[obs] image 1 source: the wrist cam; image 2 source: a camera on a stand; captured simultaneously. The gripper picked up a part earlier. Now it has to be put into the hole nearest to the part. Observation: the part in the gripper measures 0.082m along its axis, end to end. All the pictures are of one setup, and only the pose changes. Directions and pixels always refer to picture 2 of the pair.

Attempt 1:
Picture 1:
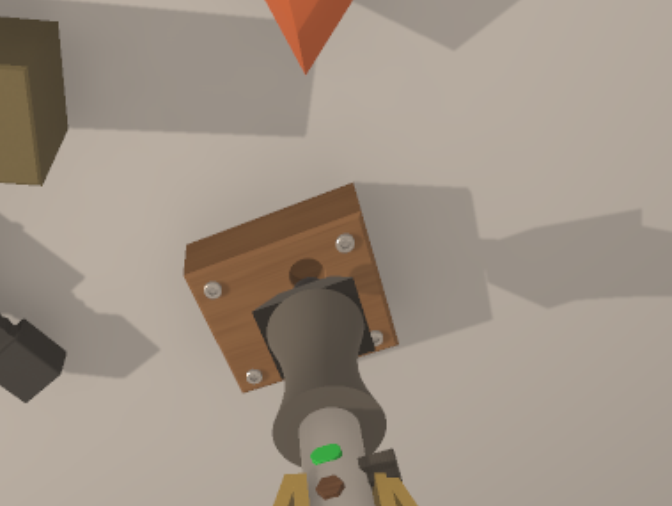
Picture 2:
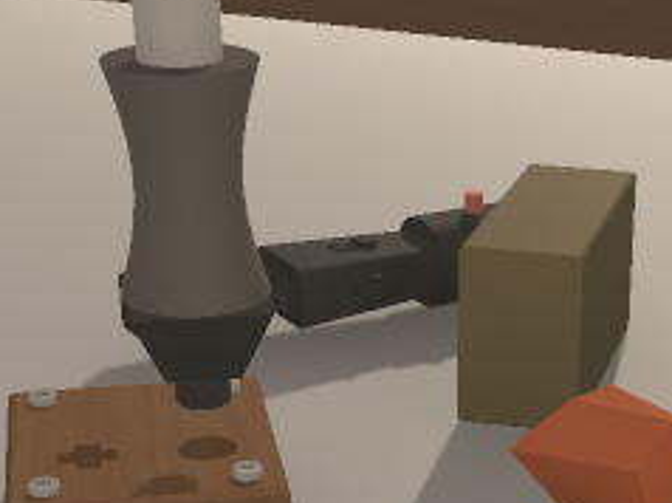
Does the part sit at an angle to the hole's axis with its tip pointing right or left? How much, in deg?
0°

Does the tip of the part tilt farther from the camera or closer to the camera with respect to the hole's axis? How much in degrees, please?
0°

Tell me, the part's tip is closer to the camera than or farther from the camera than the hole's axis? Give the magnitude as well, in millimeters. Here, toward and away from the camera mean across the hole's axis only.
0 mm

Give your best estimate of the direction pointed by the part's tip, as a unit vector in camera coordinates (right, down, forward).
[-0.02, 0.88, 0.48]

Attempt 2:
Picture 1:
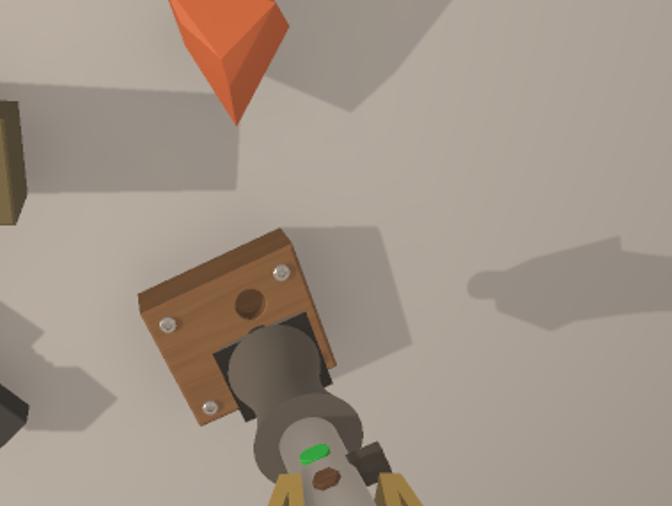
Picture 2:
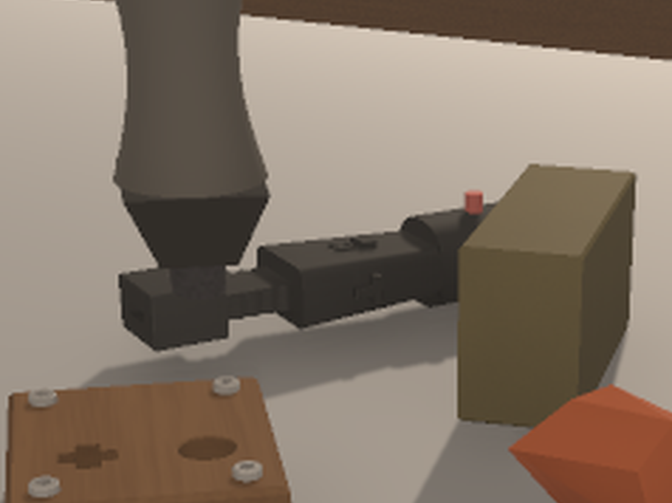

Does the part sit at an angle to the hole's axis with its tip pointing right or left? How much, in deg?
0°

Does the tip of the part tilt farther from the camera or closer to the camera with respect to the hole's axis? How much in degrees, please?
0°

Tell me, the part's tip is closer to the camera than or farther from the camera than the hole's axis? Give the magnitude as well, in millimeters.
Farther, 2 mm

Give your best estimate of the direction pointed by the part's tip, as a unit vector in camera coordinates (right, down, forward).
[-0.02, 0.88, 0.48]
